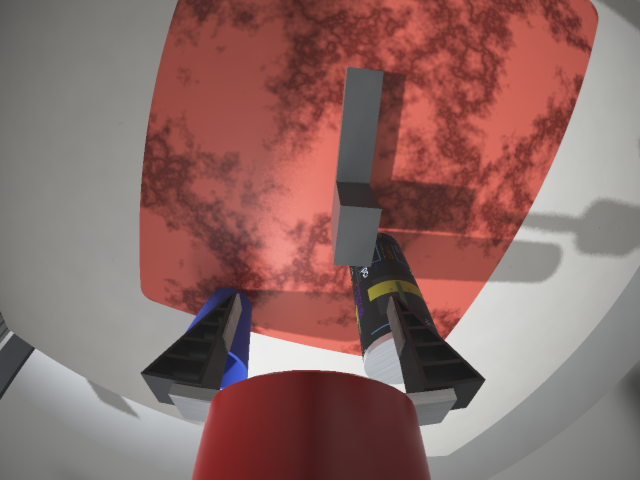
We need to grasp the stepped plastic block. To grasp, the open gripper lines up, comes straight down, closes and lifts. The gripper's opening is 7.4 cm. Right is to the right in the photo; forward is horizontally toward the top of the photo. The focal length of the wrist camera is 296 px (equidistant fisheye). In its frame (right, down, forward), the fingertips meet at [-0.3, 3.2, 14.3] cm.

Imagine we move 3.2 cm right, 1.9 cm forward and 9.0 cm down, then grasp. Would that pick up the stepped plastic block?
Yes.
